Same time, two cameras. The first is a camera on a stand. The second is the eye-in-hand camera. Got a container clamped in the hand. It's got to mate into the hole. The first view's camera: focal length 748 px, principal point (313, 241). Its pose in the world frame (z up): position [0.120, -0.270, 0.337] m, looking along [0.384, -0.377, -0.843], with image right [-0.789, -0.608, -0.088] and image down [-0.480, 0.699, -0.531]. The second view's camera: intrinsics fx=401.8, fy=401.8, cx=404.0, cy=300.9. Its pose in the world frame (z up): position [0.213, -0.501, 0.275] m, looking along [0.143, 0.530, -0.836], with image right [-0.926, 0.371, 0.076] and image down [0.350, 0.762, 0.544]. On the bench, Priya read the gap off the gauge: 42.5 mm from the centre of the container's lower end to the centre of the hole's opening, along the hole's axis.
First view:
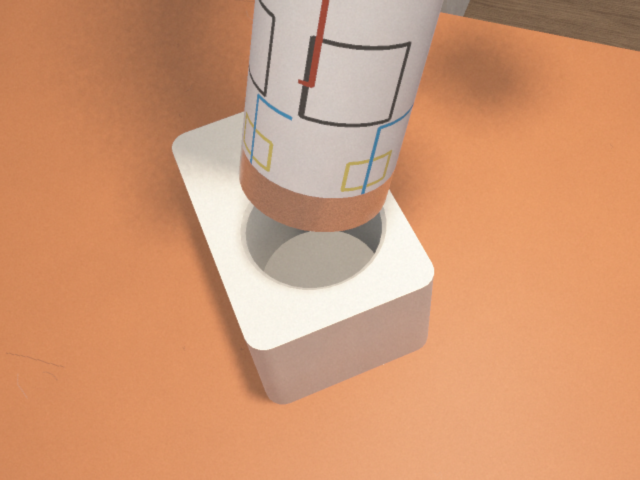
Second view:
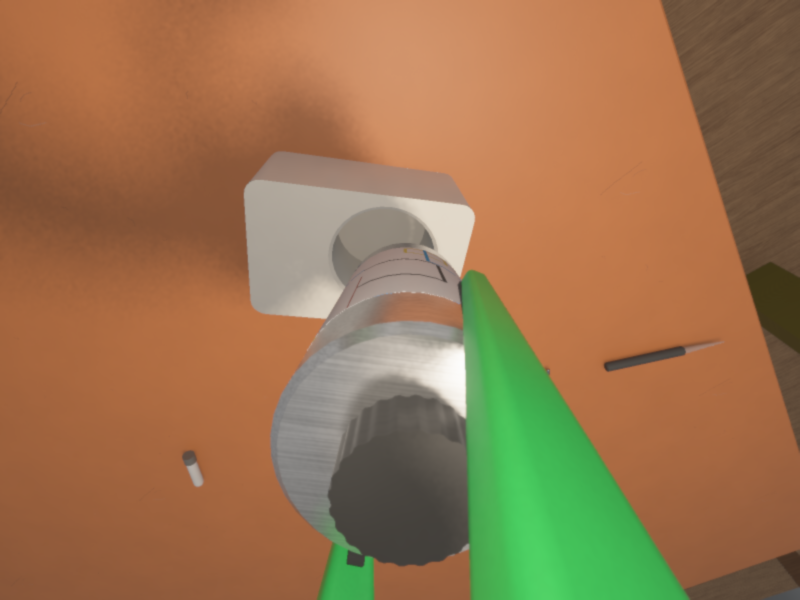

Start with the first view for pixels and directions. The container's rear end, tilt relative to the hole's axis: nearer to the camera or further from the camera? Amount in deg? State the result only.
11° further

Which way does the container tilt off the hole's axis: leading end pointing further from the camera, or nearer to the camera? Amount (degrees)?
11° nearer
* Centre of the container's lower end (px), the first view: (312, 183)
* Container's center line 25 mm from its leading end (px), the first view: (322, 131)

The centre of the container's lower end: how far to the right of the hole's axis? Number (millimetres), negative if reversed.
3

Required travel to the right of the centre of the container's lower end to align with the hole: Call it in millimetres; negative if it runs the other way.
-3
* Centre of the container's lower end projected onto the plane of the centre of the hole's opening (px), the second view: (399, 260)
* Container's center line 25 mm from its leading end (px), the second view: (405, 314)

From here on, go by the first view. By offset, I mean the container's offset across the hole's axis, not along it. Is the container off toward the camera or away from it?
toward

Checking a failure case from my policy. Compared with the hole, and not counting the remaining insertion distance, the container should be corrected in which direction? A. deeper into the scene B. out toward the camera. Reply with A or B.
A

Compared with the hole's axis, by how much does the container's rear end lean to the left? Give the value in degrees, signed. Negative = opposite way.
-15

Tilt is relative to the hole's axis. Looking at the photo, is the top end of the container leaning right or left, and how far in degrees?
Right, 15°
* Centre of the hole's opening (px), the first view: (313, 225)
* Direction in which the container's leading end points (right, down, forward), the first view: [-0.14, 0.70, 0.70]
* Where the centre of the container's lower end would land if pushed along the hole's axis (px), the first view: (321, 241)
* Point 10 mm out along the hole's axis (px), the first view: (310, 212)
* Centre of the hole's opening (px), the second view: (383, 259)
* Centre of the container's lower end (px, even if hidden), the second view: (405, 299)
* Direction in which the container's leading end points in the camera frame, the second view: [0.00, -0.26, 0.96]

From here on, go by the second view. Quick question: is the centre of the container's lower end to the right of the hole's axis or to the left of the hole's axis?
Right

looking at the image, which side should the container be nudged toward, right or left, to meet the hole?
left
